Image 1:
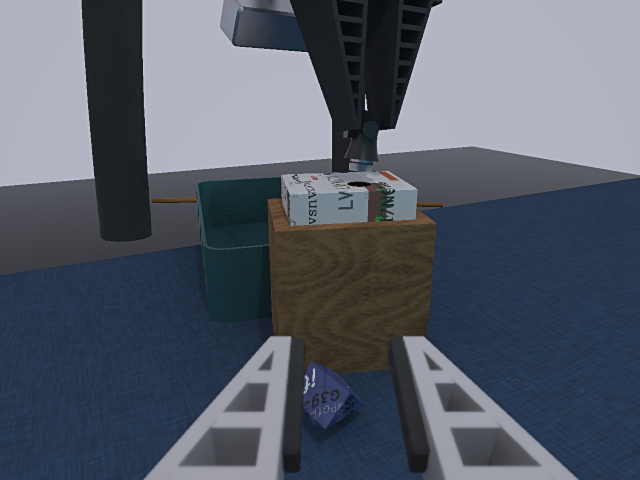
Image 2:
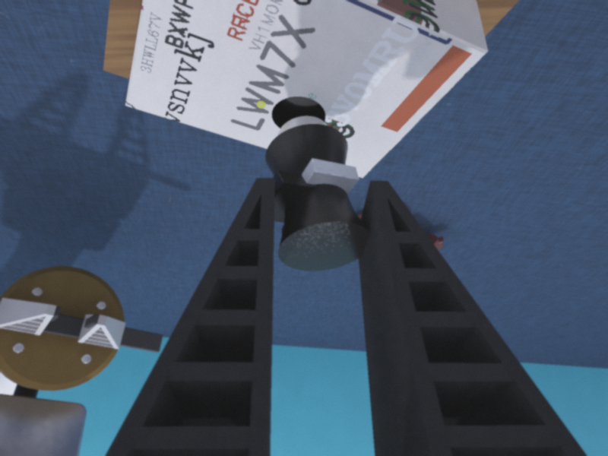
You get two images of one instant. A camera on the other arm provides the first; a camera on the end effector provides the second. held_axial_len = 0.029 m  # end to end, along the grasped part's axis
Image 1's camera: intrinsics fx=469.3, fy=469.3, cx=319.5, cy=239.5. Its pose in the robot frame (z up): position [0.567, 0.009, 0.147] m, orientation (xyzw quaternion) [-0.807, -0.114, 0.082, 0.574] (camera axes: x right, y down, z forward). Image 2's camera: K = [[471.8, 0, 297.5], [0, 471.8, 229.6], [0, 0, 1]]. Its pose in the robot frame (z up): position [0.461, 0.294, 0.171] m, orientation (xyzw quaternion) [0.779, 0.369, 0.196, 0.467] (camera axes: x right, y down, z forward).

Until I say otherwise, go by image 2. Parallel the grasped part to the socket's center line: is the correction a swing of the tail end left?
Yes

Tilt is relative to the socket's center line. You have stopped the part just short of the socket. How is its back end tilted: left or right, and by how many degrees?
Right, 10°

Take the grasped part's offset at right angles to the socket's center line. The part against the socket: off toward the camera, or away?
toward the camera

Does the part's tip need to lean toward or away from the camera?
It needs to lean toward the camera.

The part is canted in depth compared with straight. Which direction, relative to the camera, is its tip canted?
Away from the camera
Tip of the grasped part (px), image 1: [360, 171]
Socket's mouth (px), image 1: [359, 184]
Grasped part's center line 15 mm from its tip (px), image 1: [364, 141]
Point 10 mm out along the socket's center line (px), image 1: [359, 164]
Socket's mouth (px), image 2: [298, 116]
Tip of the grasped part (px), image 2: [303, 134]
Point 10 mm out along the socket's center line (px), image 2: [296, 151]
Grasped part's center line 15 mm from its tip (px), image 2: [313, 188]
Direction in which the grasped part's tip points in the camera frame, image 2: [-0.13, -0.84, 0.53]
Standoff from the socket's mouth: 0.63 cm
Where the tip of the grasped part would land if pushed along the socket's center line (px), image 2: [304, 113]
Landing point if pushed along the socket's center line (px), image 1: [359, 183]
